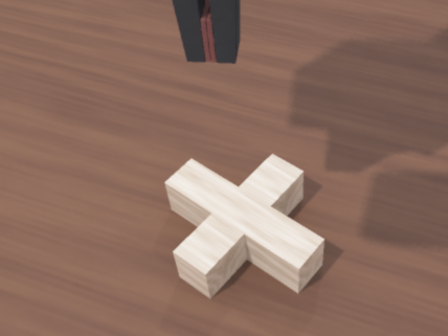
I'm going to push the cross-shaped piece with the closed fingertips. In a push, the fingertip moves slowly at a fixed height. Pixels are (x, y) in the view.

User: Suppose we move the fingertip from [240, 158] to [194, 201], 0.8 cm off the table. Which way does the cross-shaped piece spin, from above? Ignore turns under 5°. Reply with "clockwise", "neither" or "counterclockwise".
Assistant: counterclockwise
